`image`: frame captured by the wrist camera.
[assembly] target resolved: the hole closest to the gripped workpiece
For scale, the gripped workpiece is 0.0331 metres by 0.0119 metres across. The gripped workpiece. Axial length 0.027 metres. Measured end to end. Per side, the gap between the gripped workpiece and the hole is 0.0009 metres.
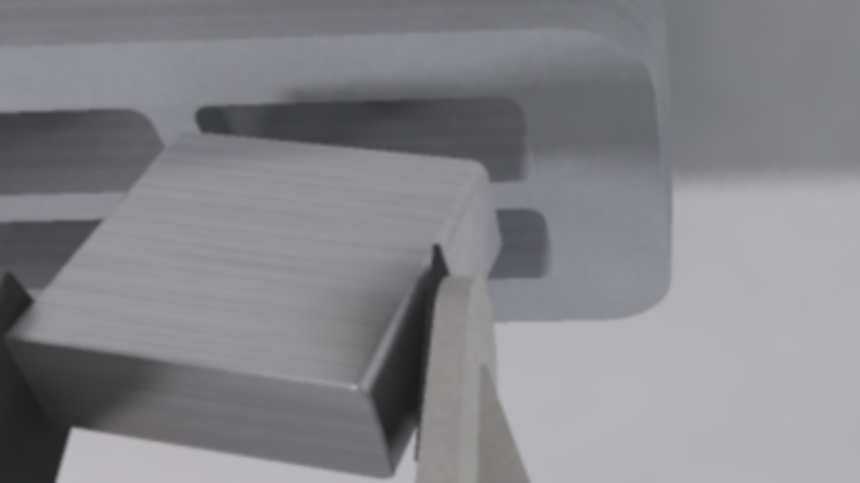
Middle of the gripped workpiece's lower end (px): (338, 190)
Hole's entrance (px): (368, 144)
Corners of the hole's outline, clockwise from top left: (187, 106), (520, 95), (537, 181), (229, 189)
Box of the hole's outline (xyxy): [187, 95, 537, 189]
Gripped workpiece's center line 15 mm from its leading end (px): (267, 299)
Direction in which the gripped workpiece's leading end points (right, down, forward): [0.23, -0.60, 0.77]
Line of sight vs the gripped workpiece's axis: 50°
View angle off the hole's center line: 50°
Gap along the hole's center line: 9.7 mm
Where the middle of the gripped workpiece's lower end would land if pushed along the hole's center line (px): (356, 118)
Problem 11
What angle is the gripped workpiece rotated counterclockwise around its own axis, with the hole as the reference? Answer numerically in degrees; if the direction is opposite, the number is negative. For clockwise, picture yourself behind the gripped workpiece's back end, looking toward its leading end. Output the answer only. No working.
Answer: 1
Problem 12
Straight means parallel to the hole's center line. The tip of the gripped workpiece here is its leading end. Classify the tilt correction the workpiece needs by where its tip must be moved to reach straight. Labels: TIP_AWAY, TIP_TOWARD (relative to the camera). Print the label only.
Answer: TIP_TOWARD
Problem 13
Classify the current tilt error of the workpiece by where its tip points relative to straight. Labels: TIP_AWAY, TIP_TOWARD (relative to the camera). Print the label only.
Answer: TIP_AWAY
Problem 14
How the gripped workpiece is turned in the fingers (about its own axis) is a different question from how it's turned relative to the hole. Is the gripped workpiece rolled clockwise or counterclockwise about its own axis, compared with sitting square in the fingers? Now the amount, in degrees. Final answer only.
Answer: 0°
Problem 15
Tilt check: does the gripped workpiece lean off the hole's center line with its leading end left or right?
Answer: Right
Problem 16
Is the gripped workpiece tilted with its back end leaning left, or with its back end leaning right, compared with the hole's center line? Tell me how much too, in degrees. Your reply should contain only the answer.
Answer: 14° left
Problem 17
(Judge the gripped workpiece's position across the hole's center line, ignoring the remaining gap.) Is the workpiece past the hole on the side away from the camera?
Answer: No
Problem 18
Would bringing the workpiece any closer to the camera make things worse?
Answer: Yes
